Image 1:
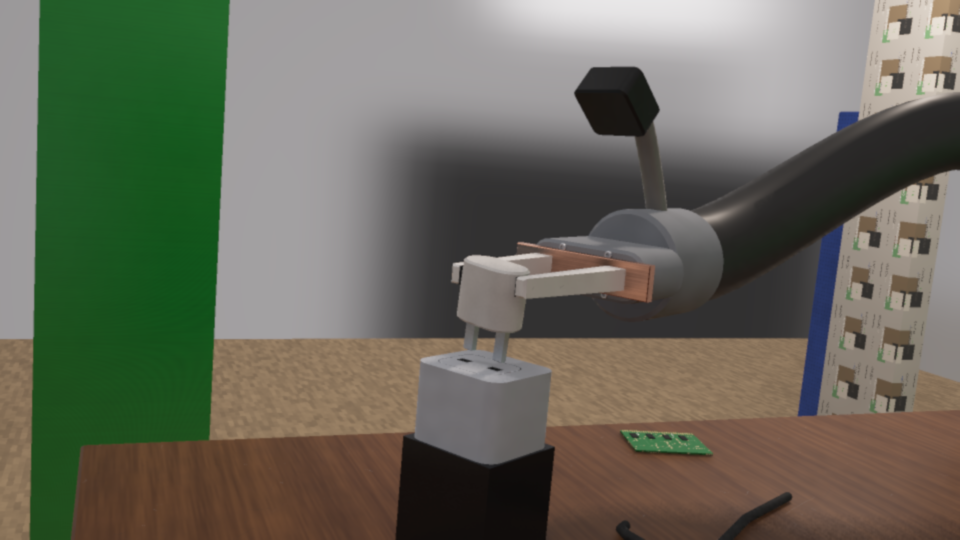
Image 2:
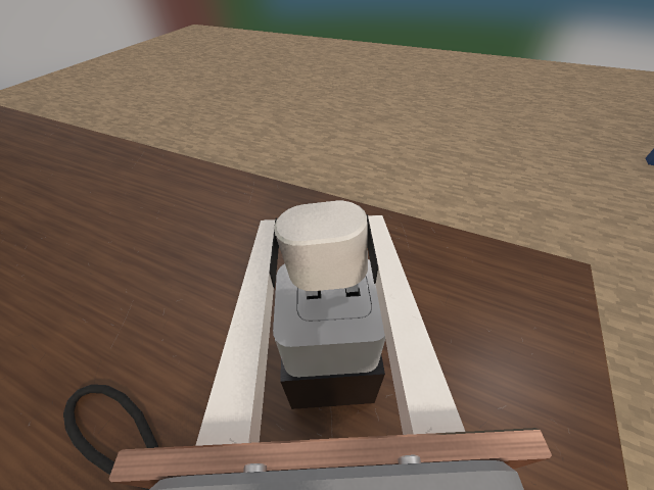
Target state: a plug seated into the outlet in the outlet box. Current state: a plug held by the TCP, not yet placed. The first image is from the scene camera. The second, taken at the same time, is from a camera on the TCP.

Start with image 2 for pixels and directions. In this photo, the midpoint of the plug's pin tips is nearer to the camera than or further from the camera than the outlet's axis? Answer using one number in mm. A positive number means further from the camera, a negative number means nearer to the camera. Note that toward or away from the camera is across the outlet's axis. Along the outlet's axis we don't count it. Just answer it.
-2.1
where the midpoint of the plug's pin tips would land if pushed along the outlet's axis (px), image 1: (483, 364)
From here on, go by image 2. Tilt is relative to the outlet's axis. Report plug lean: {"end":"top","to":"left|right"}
{"end":"top","to":"left"}
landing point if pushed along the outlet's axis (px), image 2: (332, 296)
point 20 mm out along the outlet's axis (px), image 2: (333, 272)
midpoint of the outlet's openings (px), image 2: (333, 293)
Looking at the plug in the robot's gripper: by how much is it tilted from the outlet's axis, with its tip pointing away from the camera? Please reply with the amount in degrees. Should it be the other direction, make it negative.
-1
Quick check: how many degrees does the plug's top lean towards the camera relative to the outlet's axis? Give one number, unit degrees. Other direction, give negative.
-1
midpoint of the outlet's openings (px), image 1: (479, 364)
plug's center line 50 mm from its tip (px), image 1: (496, 268)
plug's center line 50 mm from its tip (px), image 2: (320, 224)
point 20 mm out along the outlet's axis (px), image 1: (482, 329)
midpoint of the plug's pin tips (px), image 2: (332, 291)
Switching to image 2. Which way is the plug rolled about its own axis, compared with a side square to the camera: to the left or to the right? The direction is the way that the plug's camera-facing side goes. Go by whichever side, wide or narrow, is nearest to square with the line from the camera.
left
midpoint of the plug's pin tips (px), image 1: (484, 355)
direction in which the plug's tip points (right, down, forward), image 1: [-0.13, 0.97, 0.21]
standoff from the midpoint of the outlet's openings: 5.3 mm
